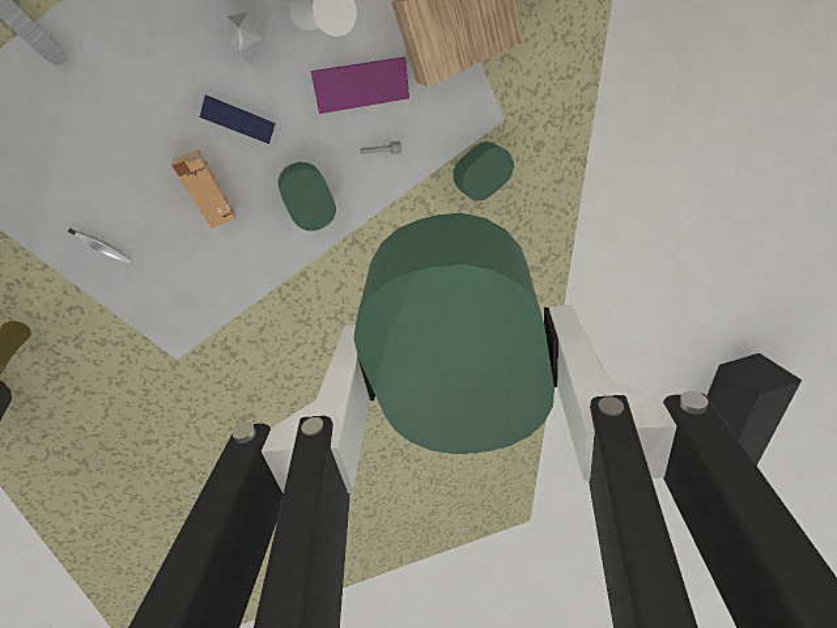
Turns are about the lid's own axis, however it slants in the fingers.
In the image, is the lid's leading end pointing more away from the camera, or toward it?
away

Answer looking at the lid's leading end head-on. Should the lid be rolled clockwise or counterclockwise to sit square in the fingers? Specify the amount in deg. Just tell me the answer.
7.2° counterclockwise

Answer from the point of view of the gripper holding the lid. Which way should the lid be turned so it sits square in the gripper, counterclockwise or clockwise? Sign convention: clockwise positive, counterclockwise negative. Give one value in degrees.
7.2

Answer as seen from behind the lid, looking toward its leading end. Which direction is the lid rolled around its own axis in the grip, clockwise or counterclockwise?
counterclockwise

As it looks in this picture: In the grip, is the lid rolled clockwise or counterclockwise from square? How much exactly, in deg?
7.2° counterclockwise
